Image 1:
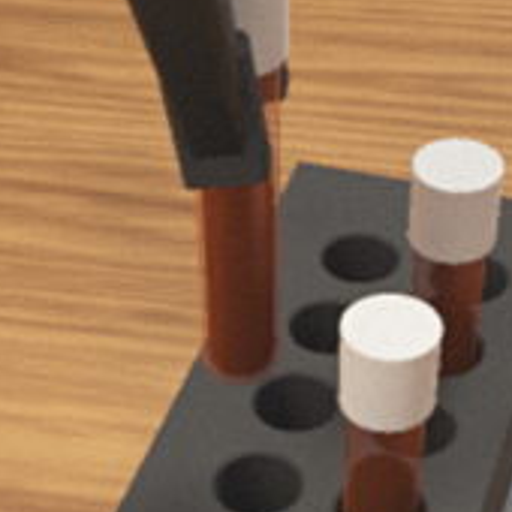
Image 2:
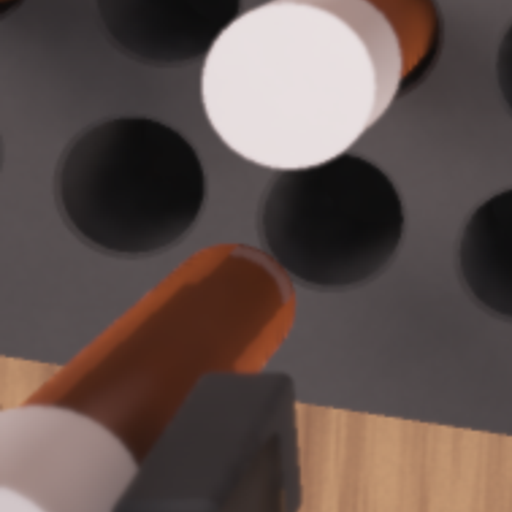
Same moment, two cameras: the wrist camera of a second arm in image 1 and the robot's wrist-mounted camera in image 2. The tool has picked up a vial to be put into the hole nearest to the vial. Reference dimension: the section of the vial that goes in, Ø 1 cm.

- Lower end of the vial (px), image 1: (241,362)
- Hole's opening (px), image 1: (258,483)
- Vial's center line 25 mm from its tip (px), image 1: (237,204)
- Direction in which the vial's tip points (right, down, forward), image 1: [0.02, 0.66, 0.75]
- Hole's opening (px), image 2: (332,220)
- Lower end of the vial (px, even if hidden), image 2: (233,301)
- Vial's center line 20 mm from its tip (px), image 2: (163,376)
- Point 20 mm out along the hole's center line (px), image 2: (282,277)
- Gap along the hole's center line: 0.0182 m
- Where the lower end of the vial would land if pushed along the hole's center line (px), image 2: (284,248)
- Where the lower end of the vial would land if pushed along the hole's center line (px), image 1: (244,460)
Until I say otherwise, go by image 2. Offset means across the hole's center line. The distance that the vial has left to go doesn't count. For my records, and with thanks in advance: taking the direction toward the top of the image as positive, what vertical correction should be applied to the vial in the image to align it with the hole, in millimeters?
+2.4 mm
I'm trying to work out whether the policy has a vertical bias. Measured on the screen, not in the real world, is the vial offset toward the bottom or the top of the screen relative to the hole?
Bottom
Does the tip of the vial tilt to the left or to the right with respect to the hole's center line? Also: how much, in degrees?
0°
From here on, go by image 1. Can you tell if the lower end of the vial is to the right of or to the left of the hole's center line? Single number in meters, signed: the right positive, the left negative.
-0.0018
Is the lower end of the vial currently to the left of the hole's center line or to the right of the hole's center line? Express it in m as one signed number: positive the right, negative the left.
-0.0018
